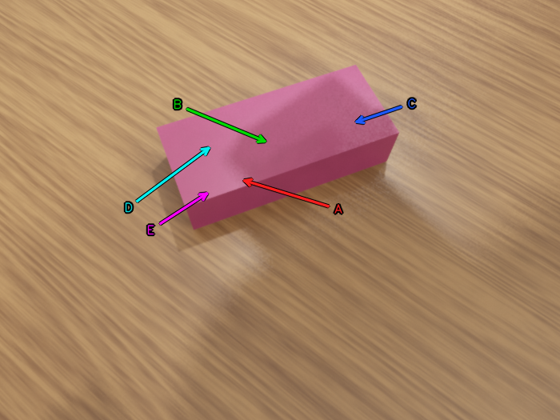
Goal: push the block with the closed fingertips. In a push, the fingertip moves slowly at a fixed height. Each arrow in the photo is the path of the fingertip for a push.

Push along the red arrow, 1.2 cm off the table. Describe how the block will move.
It slides, and turns clockwise by about 20° (seen from above).
